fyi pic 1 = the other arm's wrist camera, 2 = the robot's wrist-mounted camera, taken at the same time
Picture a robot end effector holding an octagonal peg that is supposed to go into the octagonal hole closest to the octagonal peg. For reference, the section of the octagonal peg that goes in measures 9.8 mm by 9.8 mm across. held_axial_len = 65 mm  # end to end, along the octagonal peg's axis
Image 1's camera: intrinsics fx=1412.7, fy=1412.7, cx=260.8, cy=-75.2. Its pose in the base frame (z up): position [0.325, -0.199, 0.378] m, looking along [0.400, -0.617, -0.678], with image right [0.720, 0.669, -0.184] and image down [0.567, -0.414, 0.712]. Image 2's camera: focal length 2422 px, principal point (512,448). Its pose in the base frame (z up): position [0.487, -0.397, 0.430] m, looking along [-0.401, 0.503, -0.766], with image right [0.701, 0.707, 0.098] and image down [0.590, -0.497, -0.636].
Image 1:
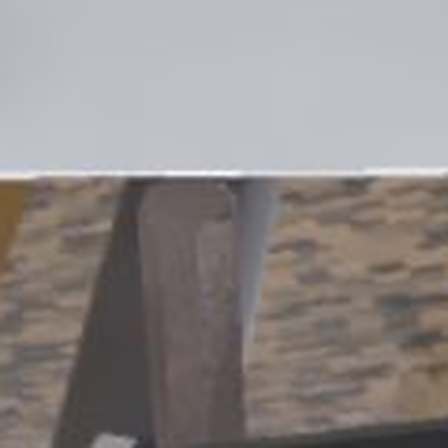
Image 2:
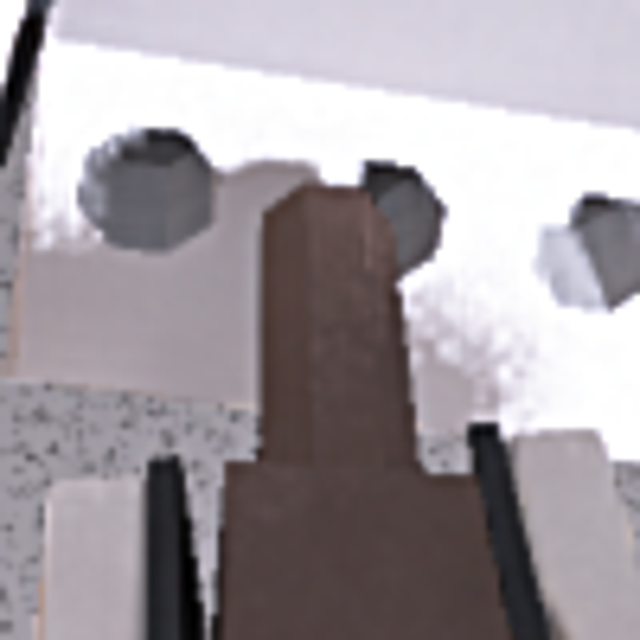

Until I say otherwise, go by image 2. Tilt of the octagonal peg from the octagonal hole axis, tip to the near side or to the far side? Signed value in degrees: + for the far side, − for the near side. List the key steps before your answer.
Tip at (325,240)
50 mm back along its center line: (346,616)
If it were straight, that would be at (373,618)
The difference has a component of 5.2 px to the near side
At about 14.44 px/mm, that's 5.2 / 14.44 = 0.4 mm
Its tail end leans asin(0.4 / 50) = 0° that way
=> 0
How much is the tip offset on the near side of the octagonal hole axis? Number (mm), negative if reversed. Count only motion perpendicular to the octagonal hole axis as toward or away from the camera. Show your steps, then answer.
Image 2: tip at (325,240), octagonal hole at (377,222)
Image 1: tip at (186,199), octagonal hole at (229,122)
Let g be the gap along the axis, d the offset away from image 2's camera, and s the offset to the right in image 2
s ≈ -4.2 mm
In image 2 it looks 0.7 mm out along the axis: 0.43 g + 0.9 d + 0.02 s = 0.7
In image 1 it looks 7.6 mm out along the axis: 0.84 g - 0.49 d + 0.23 s = 7.6
Solving: g = 8.4 mm, d = -3.1 mm
=> 3.1
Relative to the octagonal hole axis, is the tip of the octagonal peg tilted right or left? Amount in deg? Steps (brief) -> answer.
Tip at (325,240)
50 mm back along its center line: (346,616)
If it were straight, that would be at (373,618)
The difference has a component of 26.5 px left
At about 17.54 px/mm, that's 26.5 / 17.54 = 1.5 mm
Its tail end leans asin(1.5 / 50) = 2° that way, so its tip points right
=> 2 degrees right
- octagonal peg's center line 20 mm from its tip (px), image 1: (195,347)
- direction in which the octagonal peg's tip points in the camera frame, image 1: [-0.03, -0.90, -0.43]
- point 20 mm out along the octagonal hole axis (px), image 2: (398,341)
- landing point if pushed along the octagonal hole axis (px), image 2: (319,193)
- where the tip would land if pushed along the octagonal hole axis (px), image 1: (179,132)
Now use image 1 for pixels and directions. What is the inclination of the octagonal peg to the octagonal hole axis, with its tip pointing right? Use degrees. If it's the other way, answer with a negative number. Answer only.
2
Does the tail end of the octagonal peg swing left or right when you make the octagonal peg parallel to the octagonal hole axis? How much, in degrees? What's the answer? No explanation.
2 degrees right
